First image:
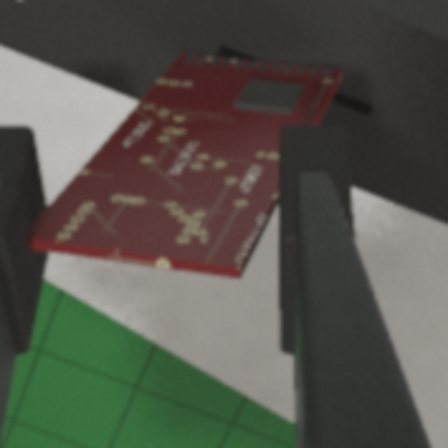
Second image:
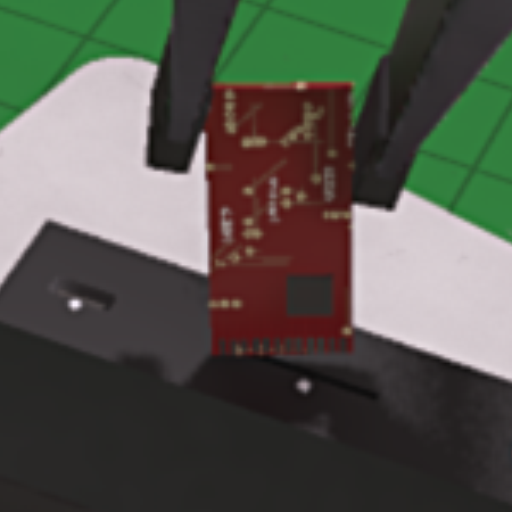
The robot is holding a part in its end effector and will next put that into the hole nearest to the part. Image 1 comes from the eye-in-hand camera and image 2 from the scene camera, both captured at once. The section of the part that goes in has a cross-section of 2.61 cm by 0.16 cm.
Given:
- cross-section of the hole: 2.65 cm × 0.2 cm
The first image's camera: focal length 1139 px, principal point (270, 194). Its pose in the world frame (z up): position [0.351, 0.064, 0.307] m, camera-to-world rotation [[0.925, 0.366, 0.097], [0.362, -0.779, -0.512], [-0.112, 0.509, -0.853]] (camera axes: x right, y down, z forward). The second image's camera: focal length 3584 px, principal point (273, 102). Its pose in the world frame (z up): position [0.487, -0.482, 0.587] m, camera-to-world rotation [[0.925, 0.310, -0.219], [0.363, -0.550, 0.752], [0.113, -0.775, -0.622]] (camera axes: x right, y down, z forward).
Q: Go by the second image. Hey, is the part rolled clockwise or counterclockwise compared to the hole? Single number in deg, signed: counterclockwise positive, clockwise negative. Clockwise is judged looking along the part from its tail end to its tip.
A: +21
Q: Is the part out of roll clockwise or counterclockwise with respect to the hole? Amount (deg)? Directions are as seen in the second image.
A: counterclockwise, 21°
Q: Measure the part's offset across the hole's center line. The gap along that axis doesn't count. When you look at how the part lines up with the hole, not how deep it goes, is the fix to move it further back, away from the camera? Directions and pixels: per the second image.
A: No
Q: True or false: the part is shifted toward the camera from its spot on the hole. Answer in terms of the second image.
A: False
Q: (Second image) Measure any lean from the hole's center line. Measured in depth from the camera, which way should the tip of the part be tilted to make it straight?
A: Away from the camera
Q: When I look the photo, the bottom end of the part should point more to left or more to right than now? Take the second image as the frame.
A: left
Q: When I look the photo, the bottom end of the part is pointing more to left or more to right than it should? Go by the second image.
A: right
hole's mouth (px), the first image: (295, 80)
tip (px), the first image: (260, 65)
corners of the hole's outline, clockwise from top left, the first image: (221, 44), (373, 106), (368, 116), (217, 54)
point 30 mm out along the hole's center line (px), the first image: (275, 172)
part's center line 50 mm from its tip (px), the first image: (158, 214)
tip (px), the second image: (282, 352)
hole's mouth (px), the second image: (311, 373)
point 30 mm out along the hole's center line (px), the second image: (331, 251)
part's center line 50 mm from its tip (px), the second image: (278, 133)
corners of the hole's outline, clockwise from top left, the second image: (246, 347), (380, 394), (376, 400), (242, 353)
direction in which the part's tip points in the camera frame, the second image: [0.02, 0.81, 0.59]
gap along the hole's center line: 1.8 mm
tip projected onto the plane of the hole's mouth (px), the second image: (281, 359)
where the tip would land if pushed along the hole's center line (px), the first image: (262, 60)
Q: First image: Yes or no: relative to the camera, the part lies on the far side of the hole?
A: No
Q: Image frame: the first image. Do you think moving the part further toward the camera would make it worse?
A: Yes
